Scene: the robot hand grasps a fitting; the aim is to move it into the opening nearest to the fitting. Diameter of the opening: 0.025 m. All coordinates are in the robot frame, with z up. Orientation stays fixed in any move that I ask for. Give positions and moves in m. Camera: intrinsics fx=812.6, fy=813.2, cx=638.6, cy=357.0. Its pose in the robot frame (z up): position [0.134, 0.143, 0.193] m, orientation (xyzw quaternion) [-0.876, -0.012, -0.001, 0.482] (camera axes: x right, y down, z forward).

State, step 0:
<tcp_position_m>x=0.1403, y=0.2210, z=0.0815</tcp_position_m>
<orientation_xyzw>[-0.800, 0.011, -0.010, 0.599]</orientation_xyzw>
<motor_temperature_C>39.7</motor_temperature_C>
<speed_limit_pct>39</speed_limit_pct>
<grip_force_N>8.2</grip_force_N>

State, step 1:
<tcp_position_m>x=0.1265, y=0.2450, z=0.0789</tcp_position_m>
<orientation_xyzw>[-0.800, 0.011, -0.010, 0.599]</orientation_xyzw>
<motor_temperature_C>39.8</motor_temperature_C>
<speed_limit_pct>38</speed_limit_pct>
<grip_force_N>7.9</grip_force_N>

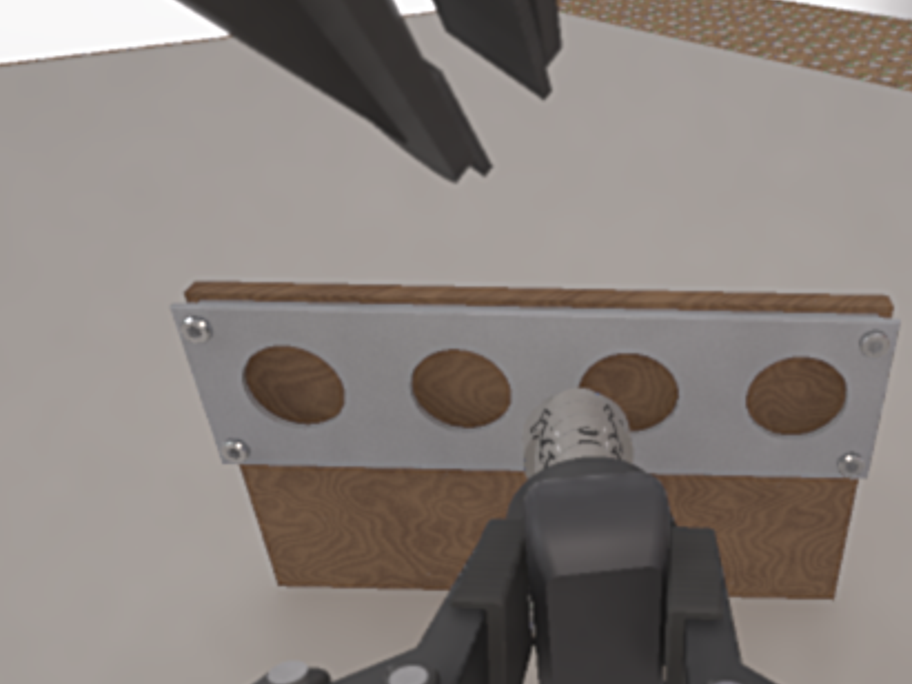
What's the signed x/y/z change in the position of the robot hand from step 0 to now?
x=-0.0138, y=0.0240, z=-0.0026
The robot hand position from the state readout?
x=0.1265, y=0.2450, z=0.0789
